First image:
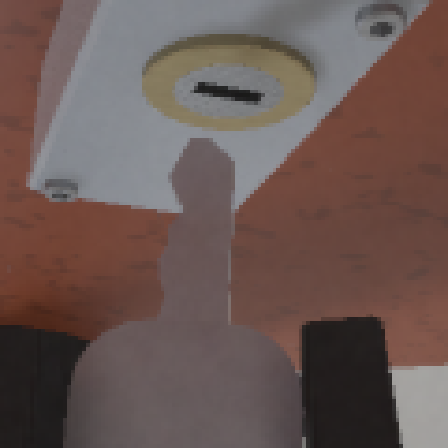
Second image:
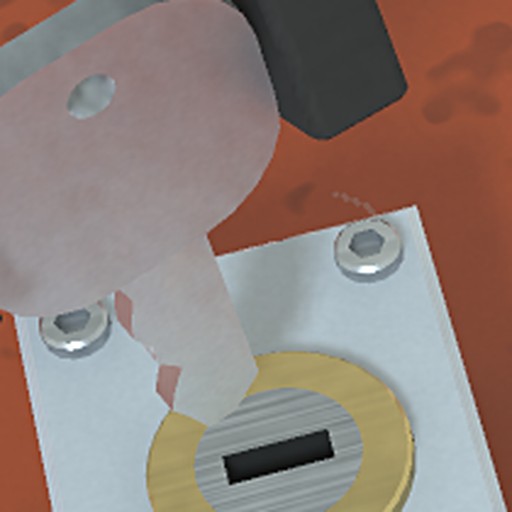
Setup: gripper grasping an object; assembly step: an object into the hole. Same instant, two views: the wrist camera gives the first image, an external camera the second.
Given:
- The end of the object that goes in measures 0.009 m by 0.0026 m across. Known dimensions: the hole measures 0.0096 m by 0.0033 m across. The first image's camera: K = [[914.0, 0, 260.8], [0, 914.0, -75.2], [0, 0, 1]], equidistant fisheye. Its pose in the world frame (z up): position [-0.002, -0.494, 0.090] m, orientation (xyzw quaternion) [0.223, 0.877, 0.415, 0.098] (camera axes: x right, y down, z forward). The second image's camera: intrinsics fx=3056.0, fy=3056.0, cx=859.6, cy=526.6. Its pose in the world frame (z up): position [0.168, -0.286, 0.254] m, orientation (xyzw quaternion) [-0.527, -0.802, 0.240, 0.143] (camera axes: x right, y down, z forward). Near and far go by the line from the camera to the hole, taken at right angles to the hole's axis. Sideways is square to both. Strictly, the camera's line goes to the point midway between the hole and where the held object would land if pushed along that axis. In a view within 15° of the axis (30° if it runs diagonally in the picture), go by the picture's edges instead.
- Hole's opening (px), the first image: [228, 92]
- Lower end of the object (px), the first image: [201, 142]
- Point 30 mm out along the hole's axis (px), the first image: [227, 305]
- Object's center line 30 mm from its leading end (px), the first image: [187, 371]
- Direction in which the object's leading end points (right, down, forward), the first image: [0.03, -0.79, 0.61]
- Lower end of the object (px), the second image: [214, 408]
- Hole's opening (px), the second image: [278, 457]
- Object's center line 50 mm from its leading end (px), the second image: [62, 44]
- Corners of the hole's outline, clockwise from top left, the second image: [222, 456], [327, 428], [335, 457], [229, 485]
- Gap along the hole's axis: 9 mm
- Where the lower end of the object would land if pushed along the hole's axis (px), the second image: [234, 463]
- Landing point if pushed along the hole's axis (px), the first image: [202, 85]
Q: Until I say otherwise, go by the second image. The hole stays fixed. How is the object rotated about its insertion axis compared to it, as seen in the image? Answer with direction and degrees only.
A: counterclockwise 22 degrees
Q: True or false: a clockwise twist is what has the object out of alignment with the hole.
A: False
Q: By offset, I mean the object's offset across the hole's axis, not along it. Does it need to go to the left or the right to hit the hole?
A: right
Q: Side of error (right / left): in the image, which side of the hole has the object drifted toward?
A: Left
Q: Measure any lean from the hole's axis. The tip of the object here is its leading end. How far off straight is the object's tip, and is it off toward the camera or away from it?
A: 2°, away from the camera
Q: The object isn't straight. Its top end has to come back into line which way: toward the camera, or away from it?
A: away
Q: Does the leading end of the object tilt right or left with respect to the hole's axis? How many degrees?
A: Right, 2 deg
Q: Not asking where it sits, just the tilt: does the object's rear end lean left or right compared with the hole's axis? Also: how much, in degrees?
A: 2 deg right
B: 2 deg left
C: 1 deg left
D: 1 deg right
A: B
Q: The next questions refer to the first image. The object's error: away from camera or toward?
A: Toward the camera.
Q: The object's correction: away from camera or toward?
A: Away from the camera.
